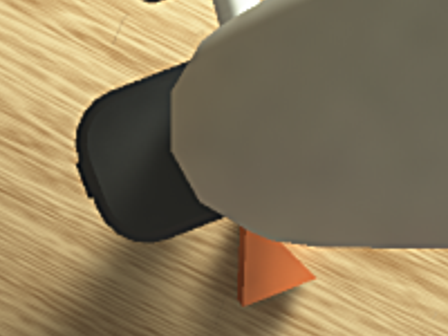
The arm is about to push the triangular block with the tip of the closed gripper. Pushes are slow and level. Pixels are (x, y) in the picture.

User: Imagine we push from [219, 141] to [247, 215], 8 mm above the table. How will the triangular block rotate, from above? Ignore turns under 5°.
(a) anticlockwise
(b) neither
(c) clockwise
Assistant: b
